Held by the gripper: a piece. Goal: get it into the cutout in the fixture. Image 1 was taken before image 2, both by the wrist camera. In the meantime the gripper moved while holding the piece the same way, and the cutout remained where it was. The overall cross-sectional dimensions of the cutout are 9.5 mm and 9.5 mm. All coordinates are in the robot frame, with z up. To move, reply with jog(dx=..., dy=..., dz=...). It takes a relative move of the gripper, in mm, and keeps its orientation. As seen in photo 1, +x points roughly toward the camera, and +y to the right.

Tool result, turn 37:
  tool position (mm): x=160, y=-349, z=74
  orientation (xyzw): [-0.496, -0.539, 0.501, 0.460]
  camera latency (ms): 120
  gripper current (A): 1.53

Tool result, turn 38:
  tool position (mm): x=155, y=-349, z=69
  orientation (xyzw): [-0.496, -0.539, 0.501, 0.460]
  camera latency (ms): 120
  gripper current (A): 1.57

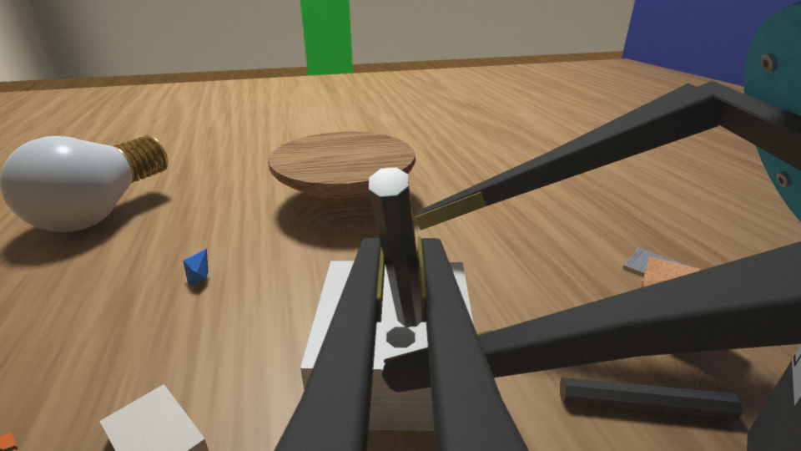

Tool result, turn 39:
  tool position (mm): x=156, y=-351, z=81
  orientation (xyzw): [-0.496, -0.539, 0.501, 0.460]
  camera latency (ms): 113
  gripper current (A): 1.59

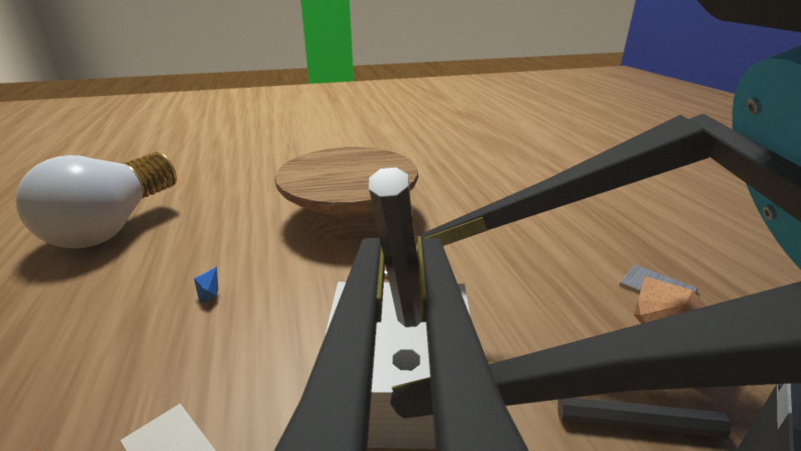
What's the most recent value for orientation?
[-0.496, -0.539, 0.501, 0.460]
